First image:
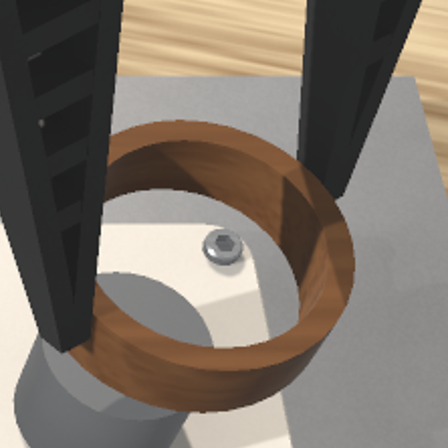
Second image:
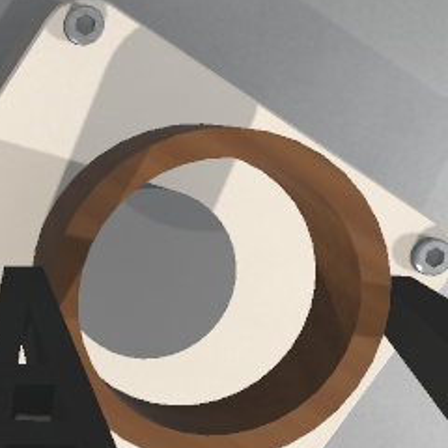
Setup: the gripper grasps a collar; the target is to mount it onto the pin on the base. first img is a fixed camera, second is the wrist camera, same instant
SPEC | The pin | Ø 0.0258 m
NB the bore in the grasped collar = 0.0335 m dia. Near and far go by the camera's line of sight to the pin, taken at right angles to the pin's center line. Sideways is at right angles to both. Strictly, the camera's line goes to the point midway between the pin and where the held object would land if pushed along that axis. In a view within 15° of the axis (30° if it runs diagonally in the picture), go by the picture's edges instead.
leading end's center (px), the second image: [186, 280]
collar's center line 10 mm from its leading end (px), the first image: [200, 246]
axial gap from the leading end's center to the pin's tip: 1.81 cm
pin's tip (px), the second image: [149, 274]
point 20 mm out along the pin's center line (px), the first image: [165, 269]
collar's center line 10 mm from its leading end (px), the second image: [215, 297]

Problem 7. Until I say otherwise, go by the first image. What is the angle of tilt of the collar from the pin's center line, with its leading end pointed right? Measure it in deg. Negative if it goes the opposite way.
0
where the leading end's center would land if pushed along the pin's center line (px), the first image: [144, 354]
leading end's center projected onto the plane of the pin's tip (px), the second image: [144, 257]
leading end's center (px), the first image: [179, 287]
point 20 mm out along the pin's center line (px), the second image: [197, 303]

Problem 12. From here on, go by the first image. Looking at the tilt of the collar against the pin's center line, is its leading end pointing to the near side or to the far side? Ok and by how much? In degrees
0°
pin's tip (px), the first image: [127, 344]

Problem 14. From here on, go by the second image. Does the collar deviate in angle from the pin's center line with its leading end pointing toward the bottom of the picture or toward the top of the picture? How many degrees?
0°
